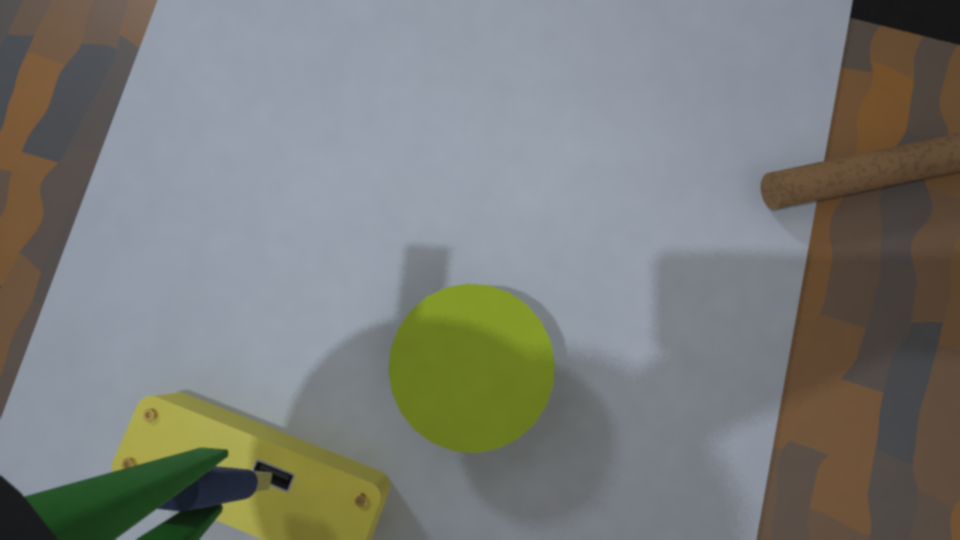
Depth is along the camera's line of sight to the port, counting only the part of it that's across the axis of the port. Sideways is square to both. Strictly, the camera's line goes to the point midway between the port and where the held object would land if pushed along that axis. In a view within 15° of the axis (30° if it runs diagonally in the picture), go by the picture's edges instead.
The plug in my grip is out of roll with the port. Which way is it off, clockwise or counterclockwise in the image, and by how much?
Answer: Counterclockwise, by 16.0°.
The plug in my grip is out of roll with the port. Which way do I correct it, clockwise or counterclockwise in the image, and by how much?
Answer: Clockwise, by 16.0°.
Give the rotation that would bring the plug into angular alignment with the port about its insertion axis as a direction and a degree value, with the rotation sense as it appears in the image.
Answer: clockwise 16.0 deg
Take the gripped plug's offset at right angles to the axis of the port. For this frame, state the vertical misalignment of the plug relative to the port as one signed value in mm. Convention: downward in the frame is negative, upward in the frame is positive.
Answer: +2.1 mm
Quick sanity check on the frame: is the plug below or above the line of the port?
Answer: Above
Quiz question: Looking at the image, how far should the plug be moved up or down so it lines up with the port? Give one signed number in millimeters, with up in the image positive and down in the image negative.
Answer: -2.1 mm
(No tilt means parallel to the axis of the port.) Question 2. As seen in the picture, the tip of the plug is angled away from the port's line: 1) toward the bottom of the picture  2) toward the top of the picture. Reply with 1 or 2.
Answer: 1
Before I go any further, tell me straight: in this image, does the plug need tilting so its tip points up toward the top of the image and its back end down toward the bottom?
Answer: Yes
